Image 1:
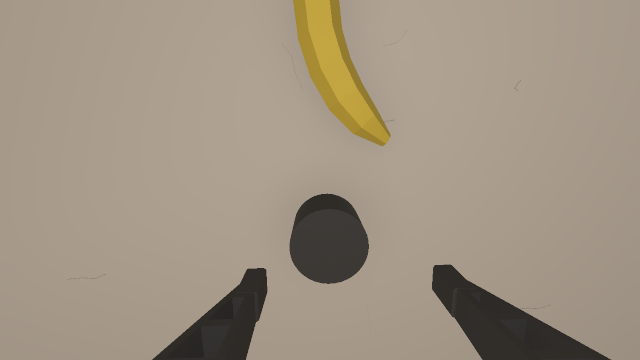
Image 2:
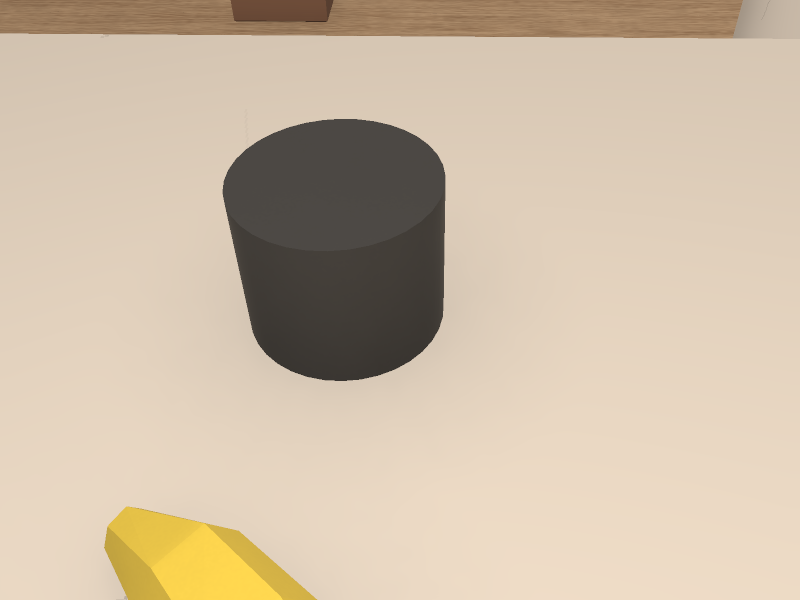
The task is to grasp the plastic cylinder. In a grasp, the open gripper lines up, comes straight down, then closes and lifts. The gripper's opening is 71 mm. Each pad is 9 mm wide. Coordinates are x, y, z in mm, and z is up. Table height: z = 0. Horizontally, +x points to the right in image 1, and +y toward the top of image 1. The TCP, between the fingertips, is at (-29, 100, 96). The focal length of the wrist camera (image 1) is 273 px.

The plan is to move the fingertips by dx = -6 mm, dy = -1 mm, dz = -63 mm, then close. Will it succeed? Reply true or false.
true

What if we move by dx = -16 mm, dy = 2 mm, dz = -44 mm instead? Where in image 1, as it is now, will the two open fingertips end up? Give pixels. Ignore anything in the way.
(252, 236) and (373, 234)

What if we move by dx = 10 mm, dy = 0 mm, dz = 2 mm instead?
(289, 282) and (456, 279)

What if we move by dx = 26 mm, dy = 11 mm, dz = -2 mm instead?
(327, 253) and (491, 250)
